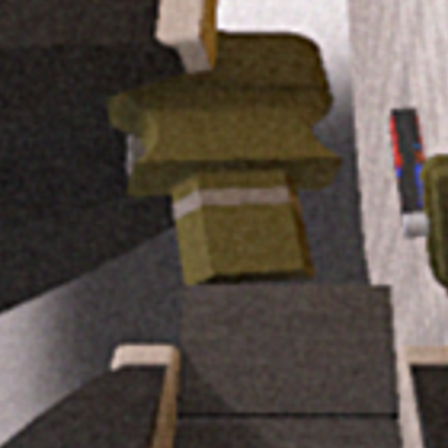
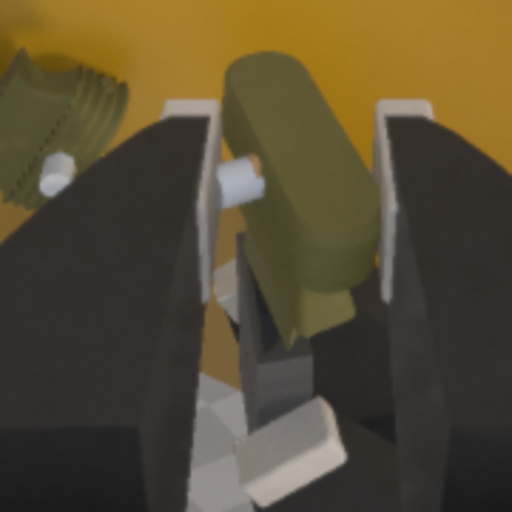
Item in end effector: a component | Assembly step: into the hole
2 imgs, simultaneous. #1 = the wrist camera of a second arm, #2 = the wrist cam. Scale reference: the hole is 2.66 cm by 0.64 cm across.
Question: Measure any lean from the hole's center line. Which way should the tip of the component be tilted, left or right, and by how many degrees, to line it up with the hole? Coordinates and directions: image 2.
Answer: Right, 5 degrees

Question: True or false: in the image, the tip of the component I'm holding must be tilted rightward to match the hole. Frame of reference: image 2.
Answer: True

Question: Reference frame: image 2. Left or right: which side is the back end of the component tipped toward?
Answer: Right

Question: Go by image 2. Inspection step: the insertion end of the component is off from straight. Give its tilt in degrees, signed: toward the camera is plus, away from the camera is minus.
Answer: -10°

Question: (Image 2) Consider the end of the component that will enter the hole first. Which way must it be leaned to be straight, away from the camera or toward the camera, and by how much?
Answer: Toward the camera, 10°

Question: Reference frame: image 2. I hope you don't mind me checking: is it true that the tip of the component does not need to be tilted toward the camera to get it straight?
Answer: No

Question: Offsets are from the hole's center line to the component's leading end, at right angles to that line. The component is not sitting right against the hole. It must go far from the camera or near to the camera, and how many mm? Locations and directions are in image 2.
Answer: Far from the camera, by 5.2 mm.

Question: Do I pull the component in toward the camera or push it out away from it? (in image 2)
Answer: Push it out away from the camera, 5.2 mm.

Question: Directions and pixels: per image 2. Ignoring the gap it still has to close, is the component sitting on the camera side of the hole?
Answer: Yes

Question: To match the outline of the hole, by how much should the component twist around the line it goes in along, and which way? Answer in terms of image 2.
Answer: Clockwise, 15°.

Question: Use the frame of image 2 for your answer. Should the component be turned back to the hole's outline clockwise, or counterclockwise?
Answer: clockwise
